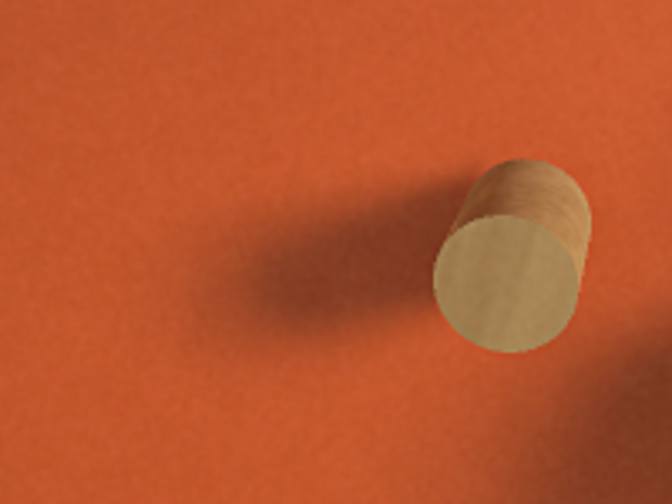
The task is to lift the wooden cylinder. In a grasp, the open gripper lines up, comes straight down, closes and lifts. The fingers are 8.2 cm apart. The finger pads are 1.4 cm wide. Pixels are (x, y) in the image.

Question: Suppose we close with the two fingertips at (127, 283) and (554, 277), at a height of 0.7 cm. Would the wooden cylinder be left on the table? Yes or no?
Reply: Yes
